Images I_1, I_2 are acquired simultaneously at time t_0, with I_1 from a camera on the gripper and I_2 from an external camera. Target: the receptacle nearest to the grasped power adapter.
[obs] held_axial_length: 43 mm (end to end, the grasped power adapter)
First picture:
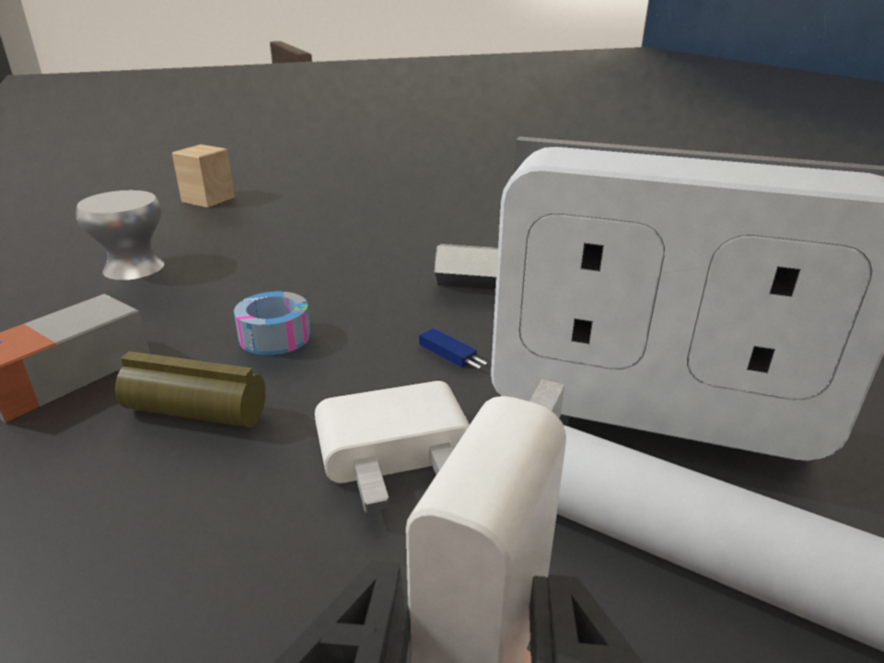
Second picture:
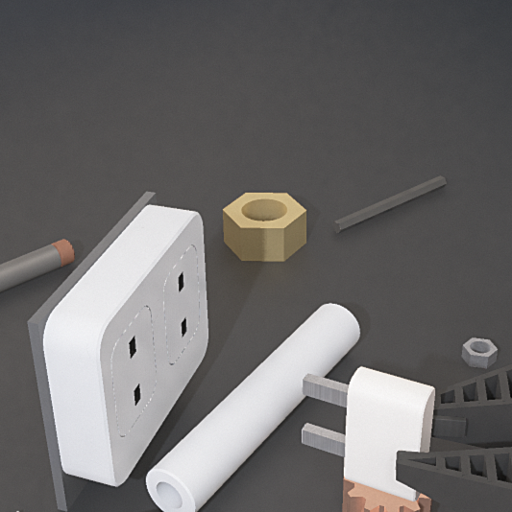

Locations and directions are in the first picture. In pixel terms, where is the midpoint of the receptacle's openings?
[586, 295]
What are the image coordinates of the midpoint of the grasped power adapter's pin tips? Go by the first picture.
[546, 444]
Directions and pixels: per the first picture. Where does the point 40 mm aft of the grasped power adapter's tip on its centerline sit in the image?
[461, 624]
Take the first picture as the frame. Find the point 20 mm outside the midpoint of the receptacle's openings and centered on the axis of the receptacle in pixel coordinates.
[577, 330]
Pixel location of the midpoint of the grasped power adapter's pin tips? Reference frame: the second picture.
[303, 408]
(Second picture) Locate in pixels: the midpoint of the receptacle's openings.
[135, 371]
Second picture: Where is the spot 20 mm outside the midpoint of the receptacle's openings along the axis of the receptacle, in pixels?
[185, 382]
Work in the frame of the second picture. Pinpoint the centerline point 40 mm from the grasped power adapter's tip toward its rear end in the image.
[417, 443]
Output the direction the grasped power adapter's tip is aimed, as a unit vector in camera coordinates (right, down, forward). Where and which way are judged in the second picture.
[-0.87, -0.22, 0.45]
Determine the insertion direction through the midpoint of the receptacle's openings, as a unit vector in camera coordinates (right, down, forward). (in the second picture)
[-0.92, -0.16, 0.37]
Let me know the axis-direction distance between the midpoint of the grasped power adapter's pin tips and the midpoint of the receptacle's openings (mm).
64.1 mm
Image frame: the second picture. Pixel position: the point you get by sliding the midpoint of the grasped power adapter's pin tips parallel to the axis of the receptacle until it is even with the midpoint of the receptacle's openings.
[135, 371]
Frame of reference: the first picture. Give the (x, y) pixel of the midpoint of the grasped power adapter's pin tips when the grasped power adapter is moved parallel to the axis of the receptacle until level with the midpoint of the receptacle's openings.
[586, 295]
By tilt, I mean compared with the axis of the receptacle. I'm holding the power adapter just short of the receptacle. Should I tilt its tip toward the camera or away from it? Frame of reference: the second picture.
Toward the camera.
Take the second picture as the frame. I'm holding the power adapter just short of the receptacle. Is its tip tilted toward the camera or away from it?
Away from the camera.
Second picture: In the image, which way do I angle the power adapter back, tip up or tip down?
Tip down
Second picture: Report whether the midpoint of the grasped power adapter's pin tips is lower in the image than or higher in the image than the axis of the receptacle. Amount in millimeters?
0.0 mm
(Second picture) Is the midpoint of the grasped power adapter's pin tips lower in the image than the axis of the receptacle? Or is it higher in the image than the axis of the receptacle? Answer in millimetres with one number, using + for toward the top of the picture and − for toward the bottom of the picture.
0.0
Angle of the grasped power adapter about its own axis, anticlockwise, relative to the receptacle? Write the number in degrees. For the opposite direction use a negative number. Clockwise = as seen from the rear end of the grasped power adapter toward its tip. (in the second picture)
0
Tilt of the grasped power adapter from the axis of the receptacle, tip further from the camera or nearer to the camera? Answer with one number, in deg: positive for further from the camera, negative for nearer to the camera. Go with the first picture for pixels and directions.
-1
